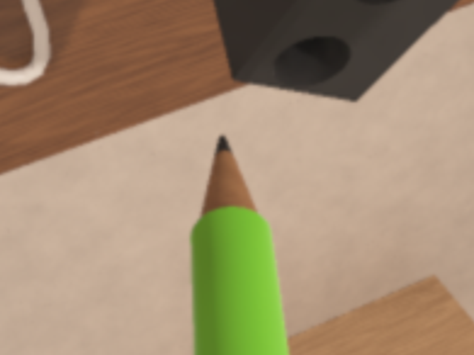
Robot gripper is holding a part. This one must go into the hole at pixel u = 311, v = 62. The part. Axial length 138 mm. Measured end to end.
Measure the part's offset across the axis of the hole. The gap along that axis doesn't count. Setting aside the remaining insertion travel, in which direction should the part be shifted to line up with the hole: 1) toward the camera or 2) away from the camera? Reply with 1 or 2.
1
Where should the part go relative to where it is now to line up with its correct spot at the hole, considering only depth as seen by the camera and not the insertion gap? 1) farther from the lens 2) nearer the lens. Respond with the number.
2
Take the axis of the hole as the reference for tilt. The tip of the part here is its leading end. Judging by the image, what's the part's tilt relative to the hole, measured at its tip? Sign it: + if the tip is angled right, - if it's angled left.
3.4°
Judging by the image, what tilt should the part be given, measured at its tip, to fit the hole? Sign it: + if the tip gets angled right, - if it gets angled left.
-3.4°
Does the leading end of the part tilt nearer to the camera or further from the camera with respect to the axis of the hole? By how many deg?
Further, 20.4 degrees
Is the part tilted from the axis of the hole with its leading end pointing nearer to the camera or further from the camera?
Further
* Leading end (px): x=222, y=137
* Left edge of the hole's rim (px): x=272, y=73
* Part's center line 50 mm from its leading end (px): x=234, y=277
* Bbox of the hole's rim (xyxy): [272, 36, 351, 86]
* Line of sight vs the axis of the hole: 54.8 degrees
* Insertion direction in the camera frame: [-0.16, -0.83, 0.53]
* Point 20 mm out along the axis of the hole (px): x=332, y=129
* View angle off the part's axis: 38.3 degrees
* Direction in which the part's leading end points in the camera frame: [-0.02, -0.62, 0.78]
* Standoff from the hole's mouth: 2.0 mm
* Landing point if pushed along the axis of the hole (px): x=220, y=131
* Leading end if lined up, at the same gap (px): x=313, y=68
